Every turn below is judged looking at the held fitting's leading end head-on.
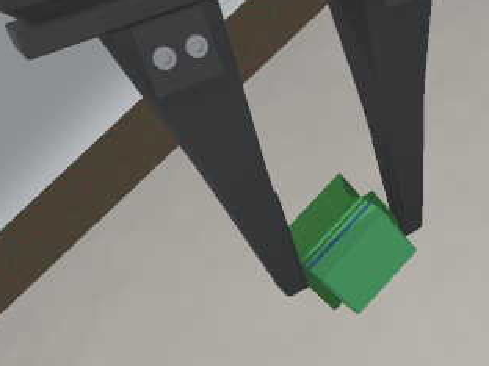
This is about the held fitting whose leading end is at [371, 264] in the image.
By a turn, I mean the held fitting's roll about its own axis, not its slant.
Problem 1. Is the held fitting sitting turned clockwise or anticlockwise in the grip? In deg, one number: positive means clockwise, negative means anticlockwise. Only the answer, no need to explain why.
-23

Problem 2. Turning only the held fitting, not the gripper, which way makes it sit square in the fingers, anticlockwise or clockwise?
clockwise
